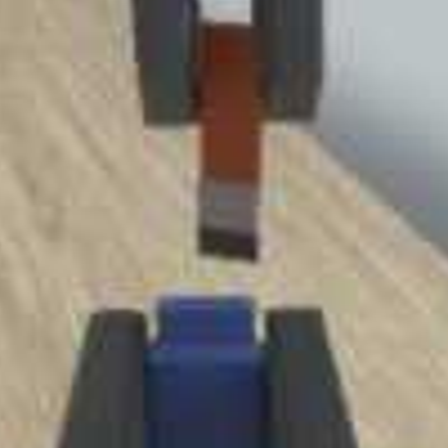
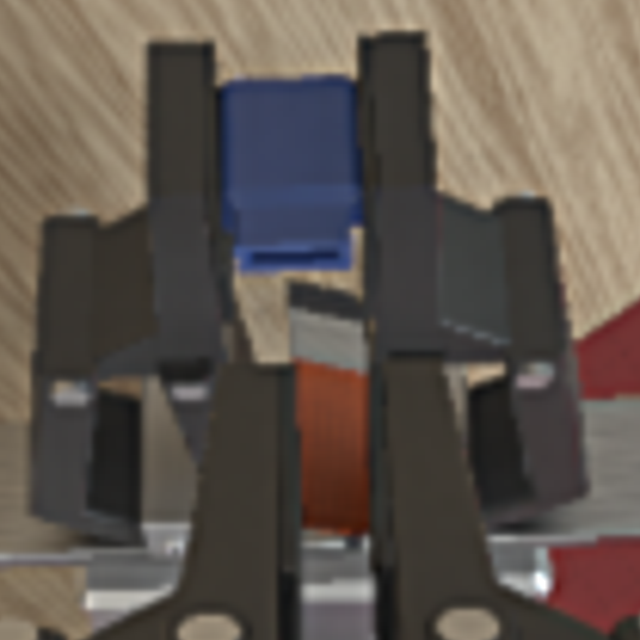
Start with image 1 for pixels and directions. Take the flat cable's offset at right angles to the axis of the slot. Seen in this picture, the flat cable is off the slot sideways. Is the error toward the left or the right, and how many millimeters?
Toward the right, 3 mm
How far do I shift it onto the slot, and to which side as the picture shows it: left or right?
3 mm to the left
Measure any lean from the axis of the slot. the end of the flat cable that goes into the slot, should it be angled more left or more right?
right
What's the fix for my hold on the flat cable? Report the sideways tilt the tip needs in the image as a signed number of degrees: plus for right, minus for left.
2°
